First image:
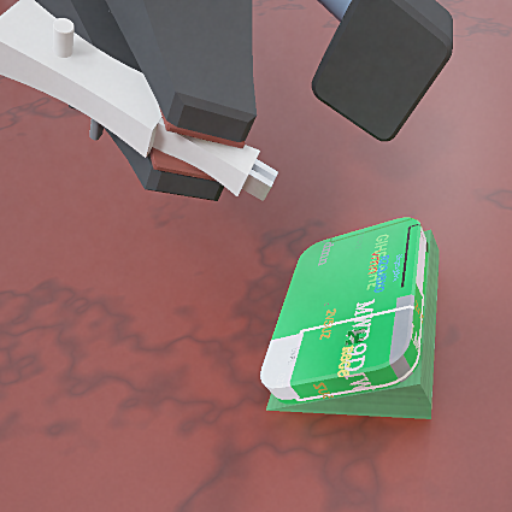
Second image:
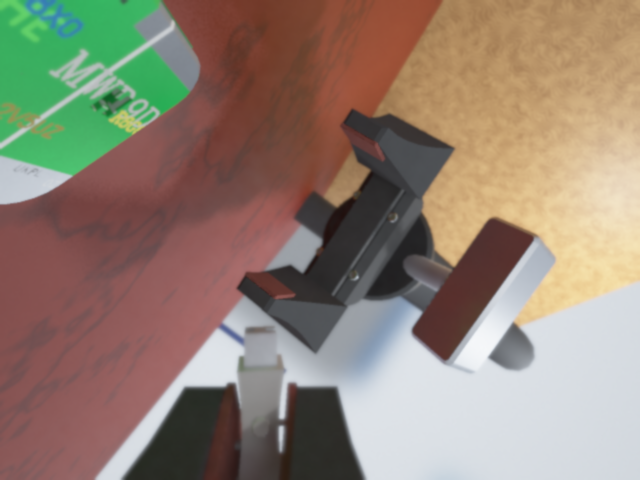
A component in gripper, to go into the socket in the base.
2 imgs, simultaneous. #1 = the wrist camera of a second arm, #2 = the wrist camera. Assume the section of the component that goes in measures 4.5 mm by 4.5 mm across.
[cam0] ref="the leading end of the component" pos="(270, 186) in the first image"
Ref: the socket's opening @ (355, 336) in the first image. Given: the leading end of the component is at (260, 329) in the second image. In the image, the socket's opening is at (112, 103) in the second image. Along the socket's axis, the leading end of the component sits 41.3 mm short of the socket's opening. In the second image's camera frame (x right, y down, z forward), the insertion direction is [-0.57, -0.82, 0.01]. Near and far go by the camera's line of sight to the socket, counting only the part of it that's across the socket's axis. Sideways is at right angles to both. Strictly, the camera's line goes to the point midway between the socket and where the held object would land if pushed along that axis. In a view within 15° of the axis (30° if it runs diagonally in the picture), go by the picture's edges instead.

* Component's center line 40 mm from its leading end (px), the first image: (55, 60)
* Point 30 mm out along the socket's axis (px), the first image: (296, 241)
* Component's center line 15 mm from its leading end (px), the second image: (260, 433)
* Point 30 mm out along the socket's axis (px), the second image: (222, 263)
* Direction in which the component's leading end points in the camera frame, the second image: [0.00, -1.00, 0.00]
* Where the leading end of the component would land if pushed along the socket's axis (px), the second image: (100, 96)
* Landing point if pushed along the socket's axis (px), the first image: (356, 327)
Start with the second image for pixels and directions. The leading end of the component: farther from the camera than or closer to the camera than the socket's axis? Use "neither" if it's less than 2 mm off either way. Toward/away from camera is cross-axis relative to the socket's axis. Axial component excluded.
Closer
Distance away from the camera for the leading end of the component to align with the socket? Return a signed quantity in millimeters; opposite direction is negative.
3.0
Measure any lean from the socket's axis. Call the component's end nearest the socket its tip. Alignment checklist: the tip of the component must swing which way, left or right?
left
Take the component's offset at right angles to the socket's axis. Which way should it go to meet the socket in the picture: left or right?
Right
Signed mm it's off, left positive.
0.9 mm
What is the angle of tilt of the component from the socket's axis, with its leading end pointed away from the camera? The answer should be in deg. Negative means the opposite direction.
-10
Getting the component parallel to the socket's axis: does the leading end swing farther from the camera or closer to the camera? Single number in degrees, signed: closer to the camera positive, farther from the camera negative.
-10
